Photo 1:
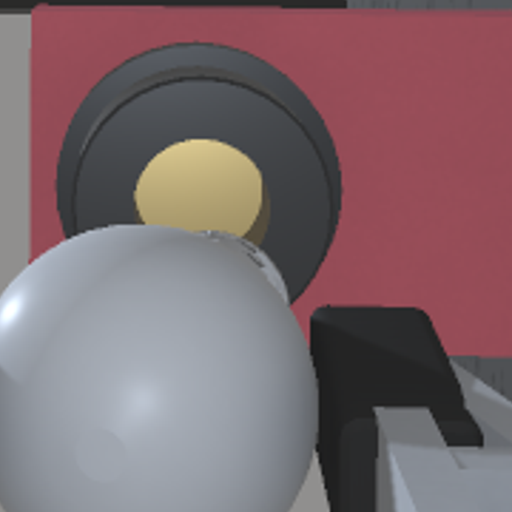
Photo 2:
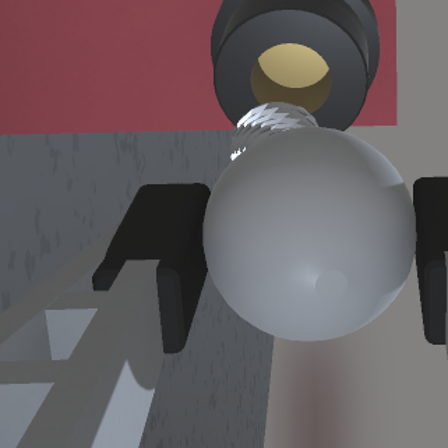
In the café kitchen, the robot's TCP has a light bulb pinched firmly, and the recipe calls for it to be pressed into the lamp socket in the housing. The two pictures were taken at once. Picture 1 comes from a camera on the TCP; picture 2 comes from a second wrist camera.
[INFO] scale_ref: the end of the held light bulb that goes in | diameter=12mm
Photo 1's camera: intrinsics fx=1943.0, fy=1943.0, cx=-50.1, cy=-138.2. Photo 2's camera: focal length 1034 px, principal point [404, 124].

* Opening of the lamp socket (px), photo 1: [201, 207]
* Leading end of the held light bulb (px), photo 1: [215, 303]
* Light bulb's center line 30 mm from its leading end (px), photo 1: [127, 419]
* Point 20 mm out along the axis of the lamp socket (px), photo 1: [208, 242]
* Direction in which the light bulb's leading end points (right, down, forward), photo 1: [0.31, -0.03, 0.95]
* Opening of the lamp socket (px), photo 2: [291, 81]
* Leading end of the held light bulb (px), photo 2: [275, 142]
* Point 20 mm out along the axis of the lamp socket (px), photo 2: [282, 137]
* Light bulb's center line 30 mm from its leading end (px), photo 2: [318, 251]
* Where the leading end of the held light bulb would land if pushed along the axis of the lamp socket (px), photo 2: [288, 61]
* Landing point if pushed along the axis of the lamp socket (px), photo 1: [204, 243]
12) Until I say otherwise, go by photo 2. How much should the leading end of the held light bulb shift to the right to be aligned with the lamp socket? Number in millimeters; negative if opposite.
0.9
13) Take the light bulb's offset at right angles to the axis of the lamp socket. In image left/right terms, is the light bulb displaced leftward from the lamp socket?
Yes
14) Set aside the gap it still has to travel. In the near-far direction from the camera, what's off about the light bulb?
It's too near the camera.
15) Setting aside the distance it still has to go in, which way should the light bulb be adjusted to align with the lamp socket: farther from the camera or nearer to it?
Farther
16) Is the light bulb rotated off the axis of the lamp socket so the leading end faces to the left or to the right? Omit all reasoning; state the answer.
Left
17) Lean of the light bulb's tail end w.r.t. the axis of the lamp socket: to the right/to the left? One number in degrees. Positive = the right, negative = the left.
12
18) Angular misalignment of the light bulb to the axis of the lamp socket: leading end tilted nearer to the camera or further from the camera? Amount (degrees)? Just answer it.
Further, 6°
